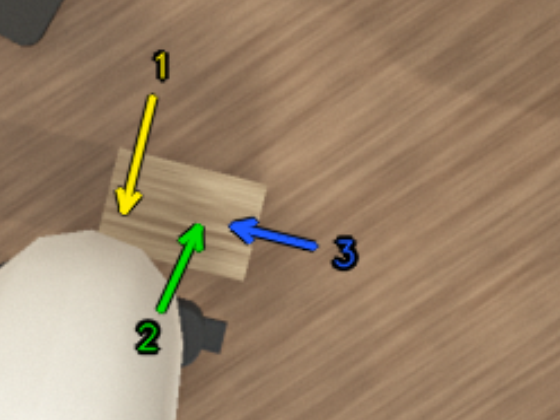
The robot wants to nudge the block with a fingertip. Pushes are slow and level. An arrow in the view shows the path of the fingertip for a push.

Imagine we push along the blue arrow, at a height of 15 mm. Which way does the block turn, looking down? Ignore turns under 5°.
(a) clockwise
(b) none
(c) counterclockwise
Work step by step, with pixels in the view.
The push goes from (313, 246) to (234, 226).
In the view, it goes mostly left.
The center of mass is at (181, 213).
The push's line passes through the center of mass.
Pushing left, through the center of mass, slides it with almost no turn.
Answer: b
